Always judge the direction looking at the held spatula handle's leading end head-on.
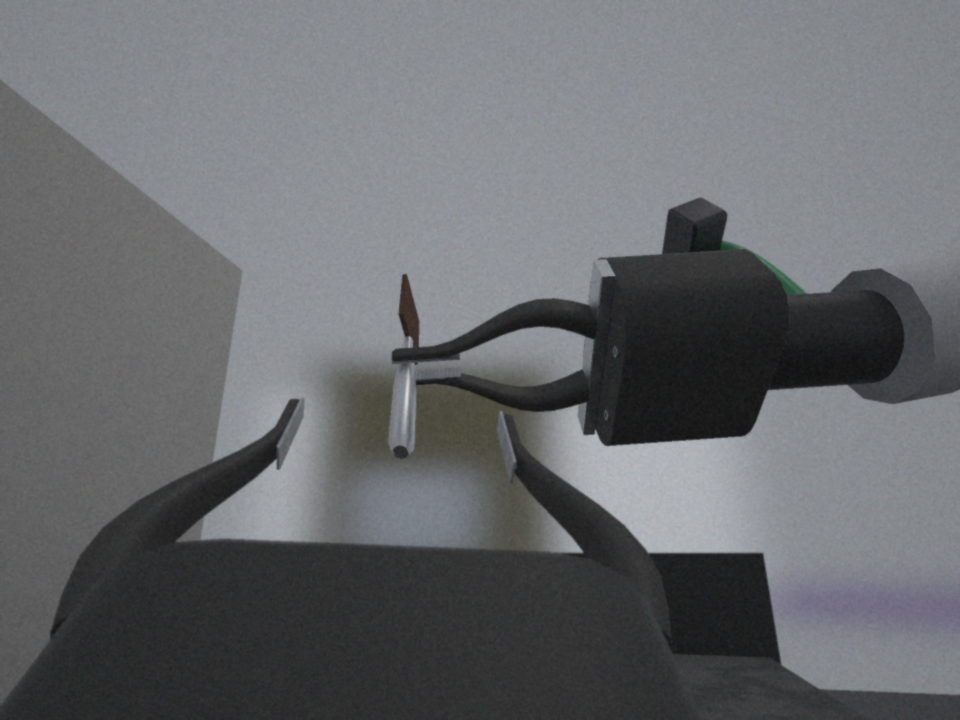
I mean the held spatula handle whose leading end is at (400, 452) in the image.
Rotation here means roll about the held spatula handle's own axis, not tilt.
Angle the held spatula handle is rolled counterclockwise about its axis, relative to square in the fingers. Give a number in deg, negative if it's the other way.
7
